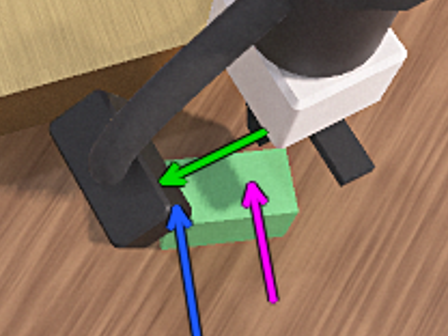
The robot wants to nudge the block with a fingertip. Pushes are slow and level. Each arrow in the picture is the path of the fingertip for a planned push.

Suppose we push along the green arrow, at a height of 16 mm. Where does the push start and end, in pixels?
From (263, 132) to (163, 181)

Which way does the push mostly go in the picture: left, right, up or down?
left

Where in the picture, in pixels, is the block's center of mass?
(222, 199)

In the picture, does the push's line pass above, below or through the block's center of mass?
Above it

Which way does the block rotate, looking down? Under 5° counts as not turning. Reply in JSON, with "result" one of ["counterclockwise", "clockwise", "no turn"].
{"result": "counterclockwise"}
